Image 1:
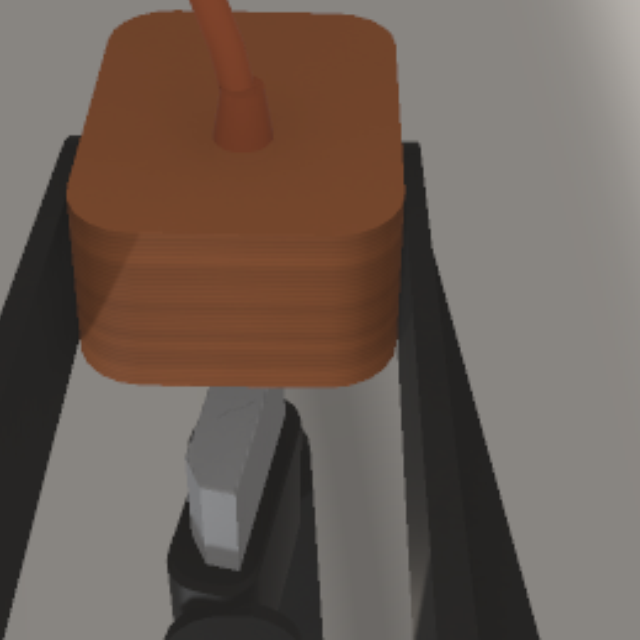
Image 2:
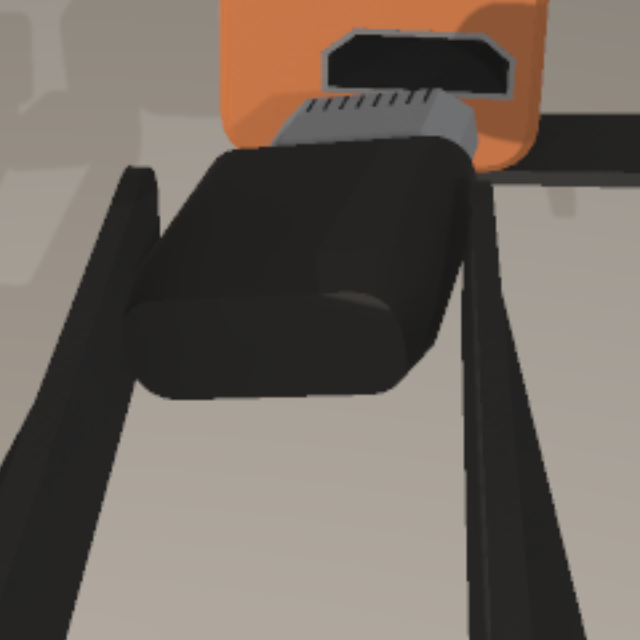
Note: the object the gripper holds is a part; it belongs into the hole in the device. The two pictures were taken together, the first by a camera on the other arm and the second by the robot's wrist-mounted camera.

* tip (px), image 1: (232, 405)
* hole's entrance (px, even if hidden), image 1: (245, 292)
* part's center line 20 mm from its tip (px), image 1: (237, 495)
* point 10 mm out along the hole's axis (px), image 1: (247, 359)
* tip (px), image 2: (378, 120)
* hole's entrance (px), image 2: (418, 63)
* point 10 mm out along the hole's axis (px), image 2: (417, 96)
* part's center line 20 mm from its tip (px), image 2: (337, 200)
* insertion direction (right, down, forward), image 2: [0.01, -0.40, 0.92]
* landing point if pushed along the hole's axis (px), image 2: (383, 47)
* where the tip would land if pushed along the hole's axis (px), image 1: (229, 265)
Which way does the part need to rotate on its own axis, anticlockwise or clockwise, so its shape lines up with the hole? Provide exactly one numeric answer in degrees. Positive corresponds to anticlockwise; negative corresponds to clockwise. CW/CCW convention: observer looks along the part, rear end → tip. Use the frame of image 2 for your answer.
-12
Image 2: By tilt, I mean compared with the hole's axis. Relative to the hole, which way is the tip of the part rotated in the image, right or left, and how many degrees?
Right, 11 degrees
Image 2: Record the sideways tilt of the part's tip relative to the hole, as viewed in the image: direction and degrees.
Right, 11°
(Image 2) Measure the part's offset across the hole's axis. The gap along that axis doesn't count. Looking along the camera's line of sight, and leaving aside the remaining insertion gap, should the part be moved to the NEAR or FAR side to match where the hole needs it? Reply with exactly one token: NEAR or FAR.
FAR
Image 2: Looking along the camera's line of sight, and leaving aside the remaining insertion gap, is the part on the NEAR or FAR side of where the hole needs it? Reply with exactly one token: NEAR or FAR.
NEAR
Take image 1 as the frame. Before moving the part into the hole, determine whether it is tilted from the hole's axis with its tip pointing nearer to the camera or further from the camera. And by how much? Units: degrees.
nearer, 11°
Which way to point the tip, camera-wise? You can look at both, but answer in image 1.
Away from the camera.
